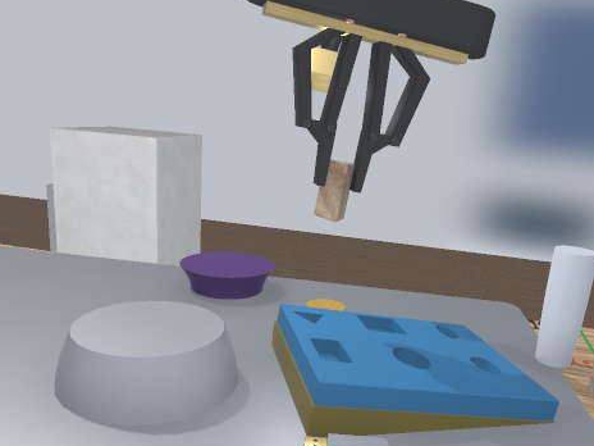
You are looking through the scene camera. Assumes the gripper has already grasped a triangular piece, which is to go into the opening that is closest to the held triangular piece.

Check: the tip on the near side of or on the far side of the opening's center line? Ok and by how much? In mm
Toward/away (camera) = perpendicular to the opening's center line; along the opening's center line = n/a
Unclear from this view: probably between 9.0 mm to the near side and 3.0 mm to the far side. A closer look or another angle would help.
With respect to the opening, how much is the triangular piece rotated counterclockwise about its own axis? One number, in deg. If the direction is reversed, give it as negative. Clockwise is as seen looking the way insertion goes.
0
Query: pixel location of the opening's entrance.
[310, 316]
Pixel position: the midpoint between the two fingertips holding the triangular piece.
[336, 188]
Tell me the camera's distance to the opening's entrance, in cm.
39.9 cm
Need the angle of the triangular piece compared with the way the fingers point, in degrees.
0 degrees
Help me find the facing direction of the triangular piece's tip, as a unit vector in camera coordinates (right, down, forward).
[-0.19, 0.95, 0.26]
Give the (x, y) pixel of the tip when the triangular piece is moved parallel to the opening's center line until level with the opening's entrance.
[310, 316]
